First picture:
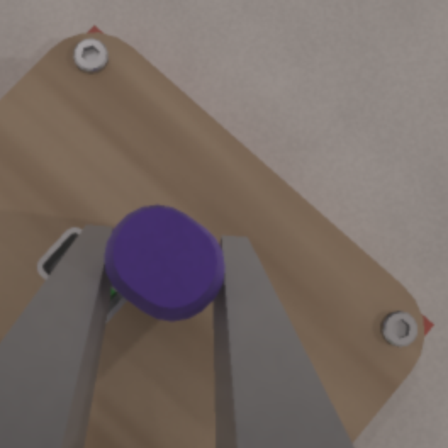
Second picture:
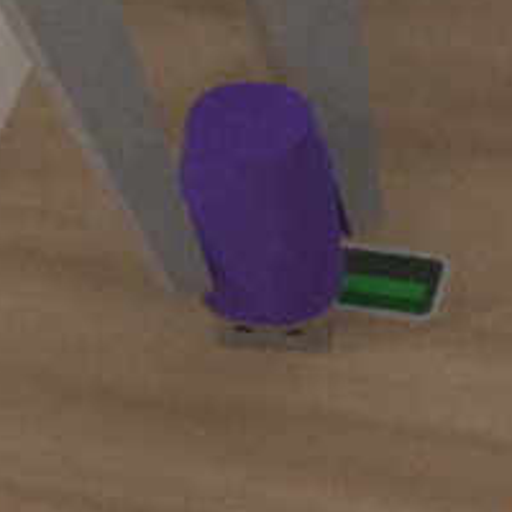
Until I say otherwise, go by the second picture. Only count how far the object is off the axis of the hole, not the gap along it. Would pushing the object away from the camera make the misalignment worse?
No

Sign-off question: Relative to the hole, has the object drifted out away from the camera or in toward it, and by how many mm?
In toward the camera, 4.3 mm

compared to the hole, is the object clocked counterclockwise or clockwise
counterclockwise

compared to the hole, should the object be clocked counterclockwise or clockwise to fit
clockwise

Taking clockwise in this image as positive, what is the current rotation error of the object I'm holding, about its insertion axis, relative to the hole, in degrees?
-6°

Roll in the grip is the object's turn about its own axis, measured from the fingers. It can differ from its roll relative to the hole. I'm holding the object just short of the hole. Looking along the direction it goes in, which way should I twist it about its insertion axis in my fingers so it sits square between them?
Counterclockwise

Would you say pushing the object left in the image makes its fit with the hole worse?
Yes
